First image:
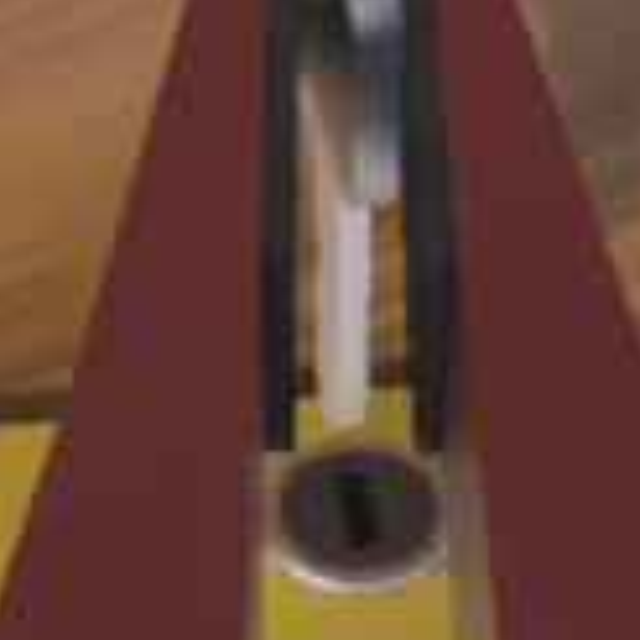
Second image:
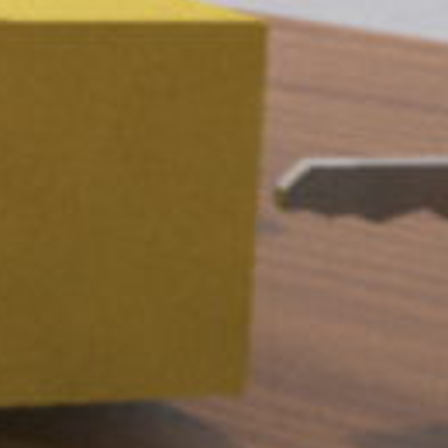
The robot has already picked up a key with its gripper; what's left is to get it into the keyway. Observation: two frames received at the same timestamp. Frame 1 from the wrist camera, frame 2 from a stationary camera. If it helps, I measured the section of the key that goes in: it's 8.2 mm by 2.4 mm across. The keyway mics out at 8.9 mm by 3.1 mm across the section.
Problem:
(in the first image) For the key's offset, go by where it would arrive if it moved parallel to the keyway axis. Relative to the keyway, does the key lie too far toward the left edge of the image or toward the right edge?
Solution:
It lies too far toward the left edge.

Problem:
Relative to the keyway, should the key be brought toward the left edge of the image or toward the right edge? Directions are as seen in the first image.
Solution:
It should be brought toward the right edge.

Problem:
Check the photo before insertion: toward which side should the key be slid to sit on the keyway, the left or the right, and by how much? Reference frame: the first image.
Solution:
The right, 2.1 mm

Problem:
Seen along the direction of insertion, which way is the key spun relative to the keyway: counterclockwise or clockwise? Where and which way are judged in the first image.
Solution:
It's spun counterclockwise.
